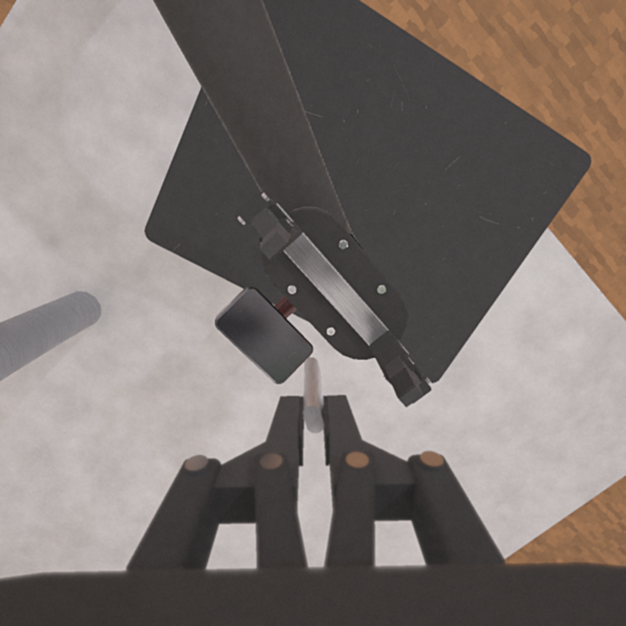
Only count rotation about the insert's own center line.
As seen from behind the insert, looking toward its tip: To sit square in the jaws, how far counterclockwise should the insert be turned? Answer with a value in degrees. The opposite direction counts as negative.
-12

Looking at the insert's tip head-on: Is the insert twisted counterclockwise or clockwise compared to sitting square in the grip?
Clockwise

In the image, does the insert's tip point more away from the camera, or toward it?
Away

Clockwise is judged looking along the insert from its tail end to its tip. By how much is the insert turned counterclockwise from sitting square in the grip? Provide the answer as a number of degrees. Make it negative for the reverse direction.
12
